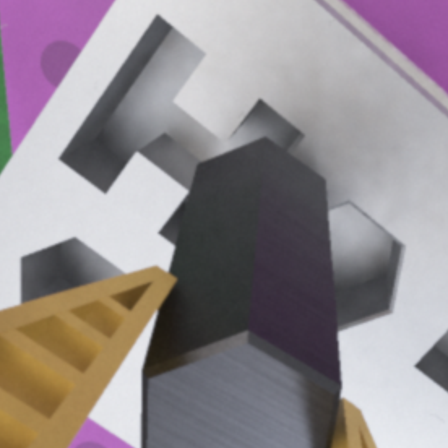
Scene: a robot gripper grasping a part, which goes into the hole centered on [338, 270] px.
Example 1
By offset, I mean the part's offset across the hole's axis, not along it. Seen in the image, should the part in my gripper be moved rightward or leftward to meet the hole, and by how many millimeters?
Rightward, 23 mm
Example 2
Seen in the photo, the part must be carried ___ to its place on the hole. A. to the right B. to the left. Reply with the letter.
A
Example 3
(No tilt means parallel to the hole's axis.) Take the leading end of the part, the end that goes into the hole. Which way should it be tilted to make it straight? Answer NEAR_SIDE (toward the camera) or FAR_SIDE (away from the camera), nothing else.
FAR_SIDE
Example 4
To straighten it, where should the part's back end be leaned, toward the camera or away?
It should be leaned toward the camera.
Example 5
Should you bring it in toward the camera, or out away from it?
Out away from it
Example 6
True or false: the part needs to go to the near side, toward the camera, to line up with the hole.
False
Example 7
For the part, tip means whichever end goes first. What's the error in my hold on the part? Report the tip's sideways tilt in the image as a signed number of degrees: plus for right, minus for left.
-6.6°
